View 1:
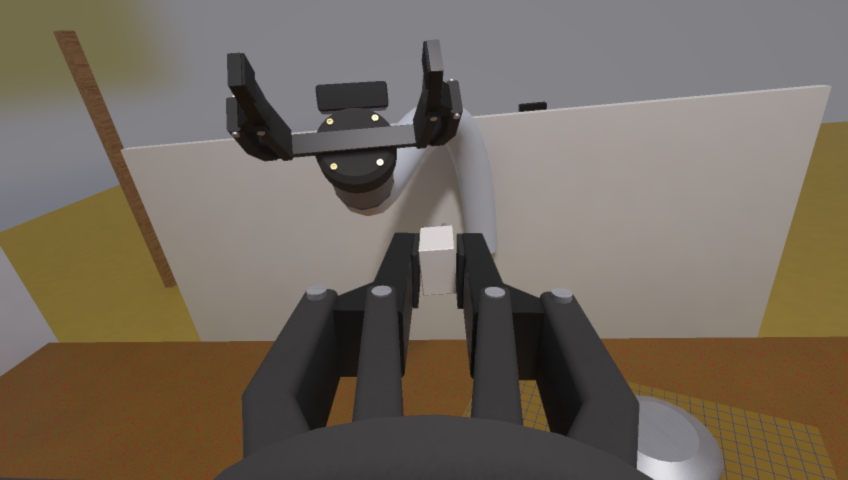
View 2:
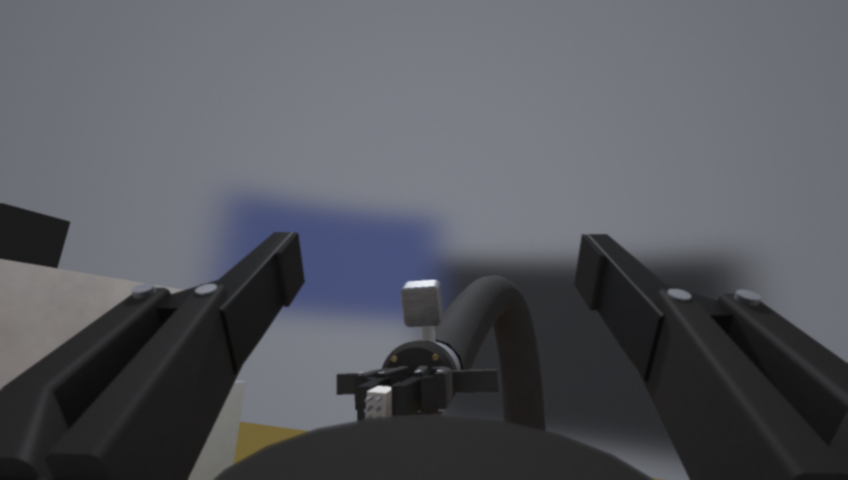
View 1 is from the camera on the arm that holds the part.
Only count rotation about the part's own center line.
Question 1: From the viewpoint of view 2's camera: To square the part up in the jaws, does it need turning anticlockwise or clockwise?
Anticlockwise
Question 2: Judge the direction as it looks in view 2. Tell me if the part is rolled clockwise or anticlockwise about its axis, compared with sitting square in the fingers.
Clockwise
